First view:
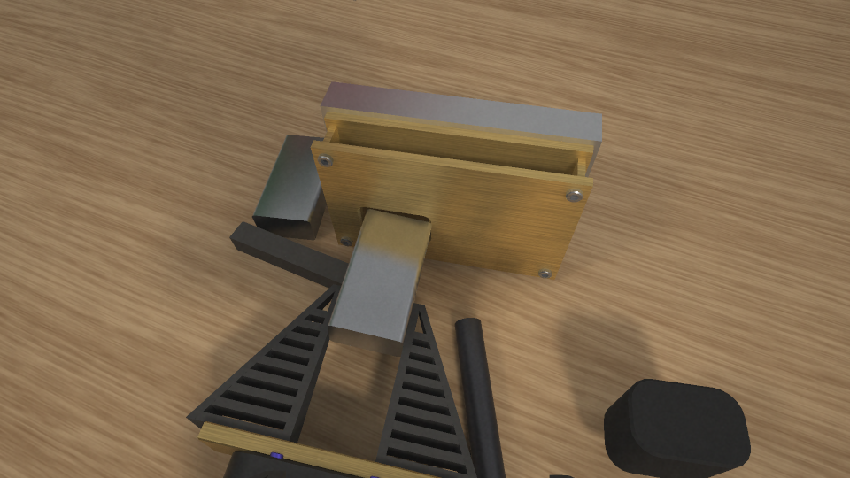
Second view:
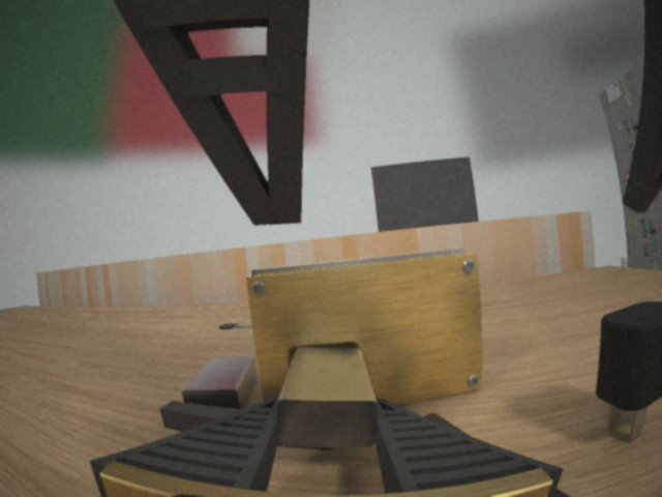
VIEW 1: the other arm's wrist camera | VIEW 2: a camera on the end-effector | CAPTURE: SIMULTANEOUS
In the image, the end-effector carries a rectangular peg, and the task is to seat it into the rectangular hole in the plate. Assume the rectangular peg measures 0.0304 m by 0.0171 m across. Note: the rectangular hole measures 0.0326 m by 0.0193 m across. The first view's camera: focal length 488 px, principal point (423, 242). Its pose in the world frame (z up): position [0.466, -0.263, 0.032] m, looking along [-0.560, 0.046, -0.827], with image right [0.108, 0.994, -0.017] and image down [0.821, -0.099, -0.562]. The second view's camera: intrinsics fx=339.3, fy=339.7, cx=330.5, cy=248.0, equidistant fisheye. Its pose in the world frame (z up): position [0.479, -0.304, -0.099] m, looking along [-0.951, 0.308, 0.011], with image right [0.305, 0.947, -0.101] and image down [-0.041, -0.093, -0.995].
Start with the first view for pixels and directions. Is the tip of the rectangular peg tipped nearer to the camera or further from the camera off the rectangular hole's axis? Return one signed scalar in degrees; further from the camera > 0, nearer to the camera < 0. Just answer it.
0
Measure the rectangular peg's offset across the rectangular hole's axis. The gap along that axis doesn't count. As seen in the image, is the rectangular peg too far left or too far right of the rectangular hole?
Too far right
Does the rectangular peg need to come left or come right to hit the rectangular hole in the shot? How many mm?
Left, 1.7 mm
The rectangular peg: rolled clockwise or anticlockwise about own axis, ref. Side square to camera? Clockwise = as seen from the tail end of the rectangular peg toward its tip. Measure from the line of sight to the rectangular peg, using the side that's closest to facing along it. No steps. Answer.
Anticlockwise
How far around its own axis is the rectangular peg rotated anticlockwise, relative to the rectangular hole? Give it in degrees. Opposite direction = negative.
-7
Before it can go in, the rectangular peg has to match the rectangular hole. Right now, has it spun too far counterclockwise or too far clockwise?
clockwise
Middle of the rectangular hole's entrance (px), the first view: (394, 225)
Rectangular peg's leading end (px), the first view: (398, 226)
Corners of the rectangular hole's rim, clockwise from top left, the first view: (358, 207), (429, 218), (429, 242), (363, 232)
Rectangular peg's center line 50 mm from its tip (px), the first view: (370, 323)
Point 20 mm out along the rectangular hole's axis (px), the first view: (384, 261)
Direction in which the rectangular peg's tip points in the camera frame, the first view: [0.20, -0.81, 0.55]
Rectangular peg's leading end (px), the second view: (328, 365)
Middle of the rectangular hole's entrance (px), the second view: (324, 365)
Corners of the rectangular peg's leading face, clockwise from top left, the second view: (295, 347), (361, 348), (359, 382), (295, 380)
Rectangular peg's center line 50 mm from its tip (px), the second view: (327, 413)
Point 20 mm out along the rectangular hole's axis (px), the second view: (323, 380)
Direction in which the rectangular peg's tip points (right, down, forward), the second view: [0.00, 0.01, 1.00]
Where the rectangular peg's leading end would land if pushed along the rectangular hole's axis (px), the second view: (328, 365)
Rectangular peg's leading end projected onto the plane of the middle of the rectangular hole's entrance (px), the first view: (398, 226)
